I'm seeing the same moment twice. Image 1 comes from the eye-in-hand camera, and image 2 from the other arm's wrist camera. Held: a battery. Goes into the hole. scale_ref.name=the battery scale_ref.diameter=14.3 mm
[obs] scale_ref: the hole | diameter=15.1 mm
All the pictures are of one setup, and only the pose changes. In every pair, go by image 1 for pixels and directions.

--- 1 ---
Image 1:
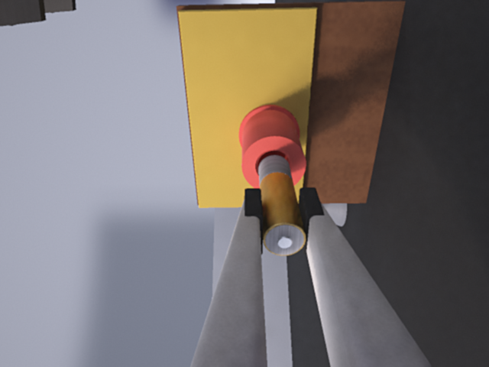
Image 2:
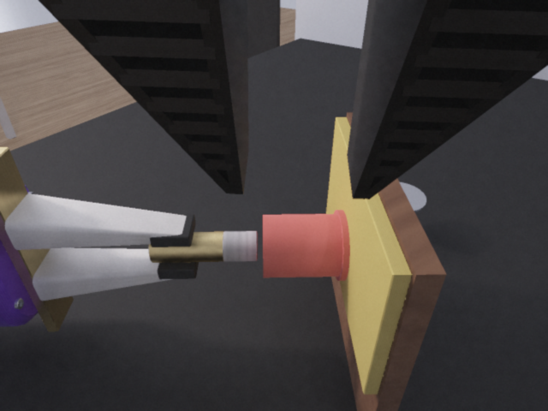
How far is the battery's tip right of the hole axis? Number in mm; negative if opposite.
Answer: 0.0
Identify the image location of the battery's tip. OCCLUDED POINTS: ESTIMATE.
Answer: (274, 168)
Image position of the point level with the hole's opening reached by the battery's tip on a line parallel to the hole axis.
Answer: (273, 166)

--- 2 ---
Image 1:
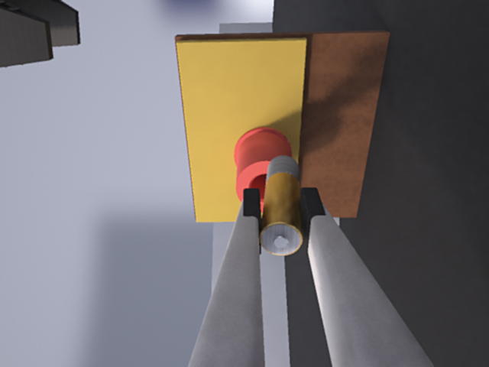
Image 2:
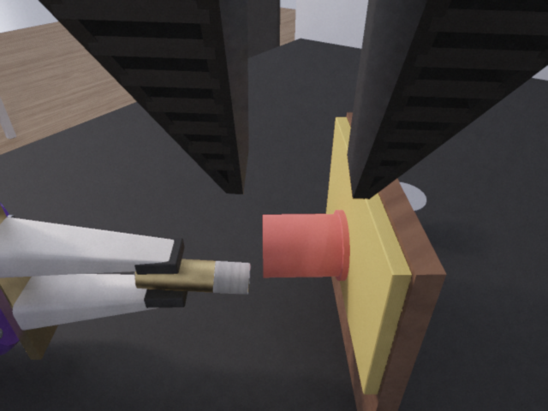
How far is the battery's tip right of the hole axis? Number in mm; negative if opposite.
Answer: 9.4
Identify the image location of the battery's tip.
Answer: (283, 169)
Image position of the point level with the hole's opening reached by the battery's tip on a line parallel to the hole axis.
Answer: (282, 162)

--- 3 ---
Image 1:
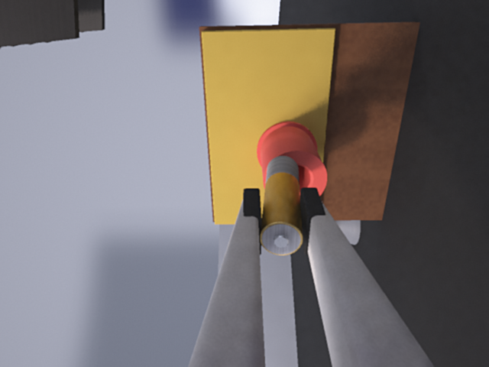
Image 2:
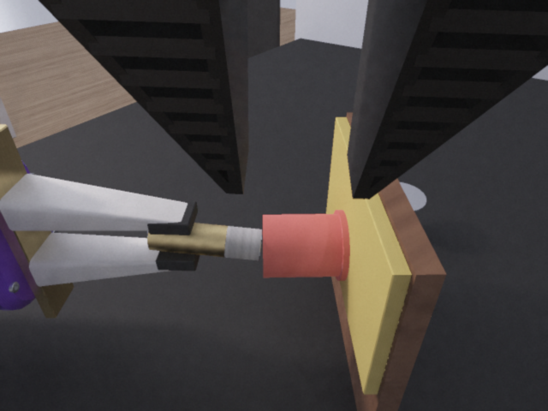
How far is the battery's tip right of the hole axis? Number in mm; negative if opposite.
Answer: -4.3
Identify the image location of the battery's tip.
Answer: (282, 169)
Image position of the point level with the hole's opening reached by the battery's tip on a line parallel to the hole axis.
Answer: (282, 168)

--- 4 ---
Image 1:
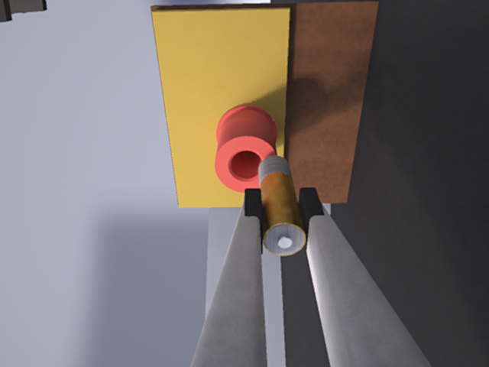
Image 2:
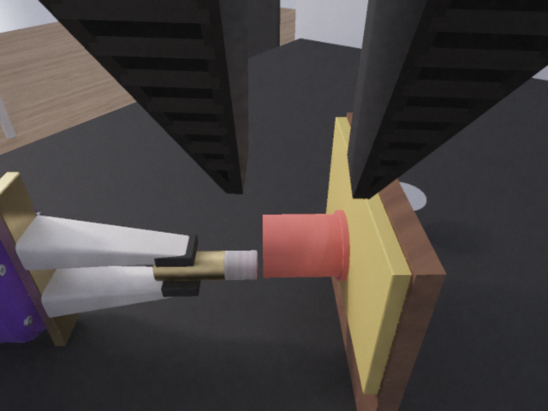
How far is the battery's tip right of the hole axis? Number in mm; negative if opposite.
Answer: 12.6
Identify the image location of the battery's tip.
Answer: (274, 168)
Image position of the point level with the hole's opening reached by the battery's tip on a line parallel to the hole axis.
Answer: (273, 165)

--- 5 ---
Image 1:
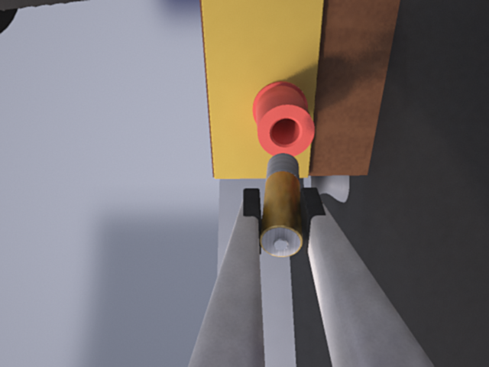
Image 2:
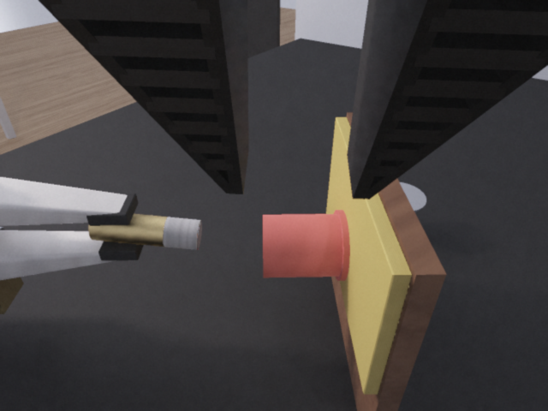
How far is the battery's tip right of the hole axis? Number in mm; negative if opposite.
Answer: -4.9
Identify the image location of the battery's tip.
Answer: (283, 166)
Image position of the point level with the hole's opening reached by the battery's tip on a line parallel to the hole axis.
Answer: (277, 139)

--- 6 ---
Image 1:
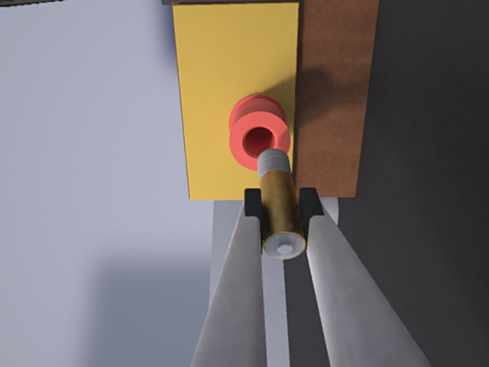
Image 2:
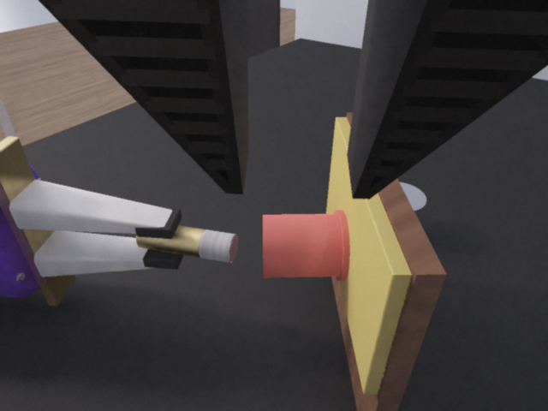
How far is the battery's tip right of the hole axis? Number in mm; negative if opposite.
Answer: 4.7
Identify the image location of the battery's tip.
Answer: (273, 161)
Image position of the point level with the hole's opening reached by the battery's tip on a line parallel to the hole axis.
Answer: (271, 151)
